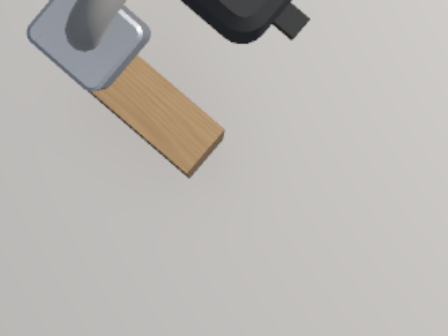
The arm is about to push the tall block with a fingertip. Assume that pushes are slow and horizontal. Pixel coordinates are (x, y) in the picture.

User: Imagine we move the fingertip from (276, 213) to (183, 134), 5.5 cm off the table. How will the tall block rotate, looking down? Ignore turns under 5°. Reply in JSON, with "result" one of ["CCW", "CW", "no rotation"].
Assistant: {"result": "no rotation"}
